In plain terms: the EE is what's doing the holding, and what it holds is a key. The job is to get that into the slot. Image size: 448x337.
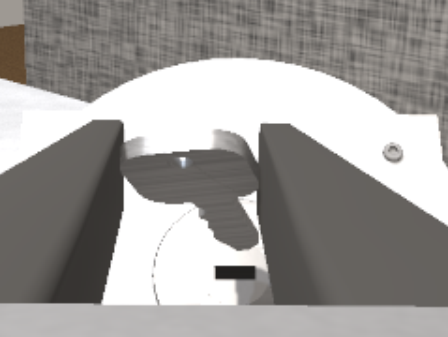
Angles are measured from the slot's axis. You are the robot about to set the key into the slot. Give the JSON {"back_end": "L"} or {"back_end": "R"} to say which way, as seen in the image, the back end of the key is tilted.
{"back_end": "L"}

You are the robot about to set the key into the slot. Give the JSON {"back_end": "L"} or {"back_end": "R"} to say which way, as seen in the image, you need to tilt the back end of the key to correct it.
{"back_end": "R"}

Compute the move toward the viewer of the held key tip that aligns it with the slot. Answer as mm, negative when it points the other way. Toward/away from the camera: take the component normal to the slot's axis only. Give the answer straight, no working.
3.0

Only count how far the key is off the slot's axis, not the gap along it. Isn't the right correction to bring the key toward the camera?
Yes

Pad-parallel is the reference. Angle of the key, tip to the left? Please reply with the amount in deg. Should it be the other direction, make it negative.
-16

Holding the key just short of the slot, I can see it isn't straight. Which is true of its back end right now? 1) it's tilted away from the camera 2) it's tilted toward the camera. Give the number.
2

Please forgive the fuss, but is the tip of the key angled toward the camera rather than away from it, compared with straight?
No

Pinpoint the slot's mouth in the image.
(235, 272)

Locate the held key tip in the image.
(242, 244)

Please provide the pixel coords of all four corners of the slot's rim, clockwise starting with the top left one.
(214, 265), (255, 265), (256, 280), (214, 280)

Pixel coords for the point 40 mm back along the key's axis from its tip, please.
(183, 157)

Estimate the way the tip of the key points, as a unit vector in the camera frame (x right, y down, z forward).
[0.22, 0.42, 0.88]

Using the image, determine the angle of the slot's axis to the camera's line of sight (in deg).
20 degrees

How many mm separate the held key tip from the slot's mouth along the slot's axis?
7.3 mm

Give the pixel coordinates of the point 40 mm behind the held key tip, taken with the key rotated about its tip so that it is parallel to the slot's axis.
(257, 148)

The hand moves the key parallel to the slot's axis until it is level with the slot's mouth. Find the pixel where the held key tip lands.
(240, 258)

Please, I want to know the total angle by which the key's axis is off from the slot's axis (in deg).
16 degrees
